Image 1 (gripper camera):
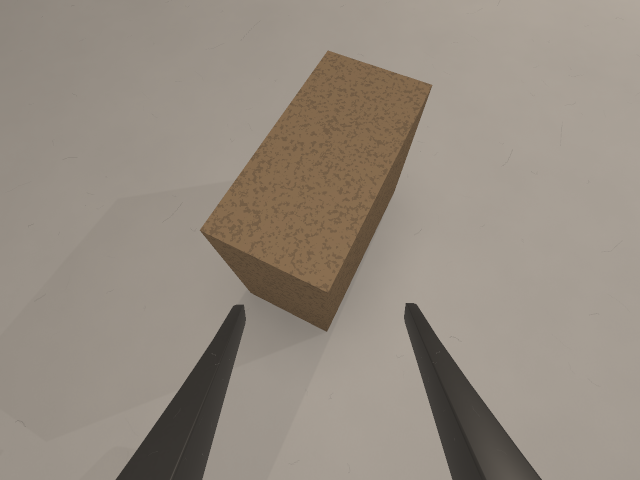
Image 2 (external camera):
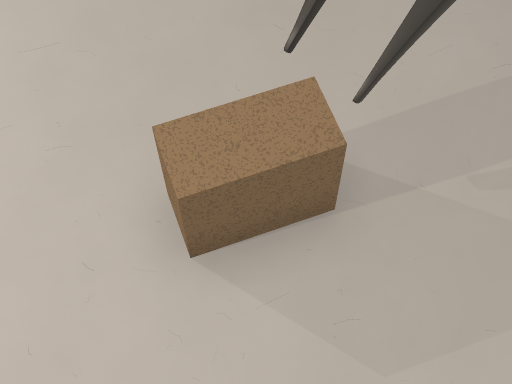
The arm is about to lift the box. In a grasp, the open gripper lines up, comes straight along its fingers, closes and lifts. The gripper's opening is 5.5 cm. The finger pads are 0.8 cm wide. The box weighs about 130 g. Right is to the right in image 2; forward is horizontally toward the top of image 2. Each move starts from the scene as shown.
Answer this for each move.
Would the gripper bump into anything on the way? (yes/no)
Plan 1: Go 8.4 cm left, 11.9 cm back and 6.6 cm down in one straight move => yes
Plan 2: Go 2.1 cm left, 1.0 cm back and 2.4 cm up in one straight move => no
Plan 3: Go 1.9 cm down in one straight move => no
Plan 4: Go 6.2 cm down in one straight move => no
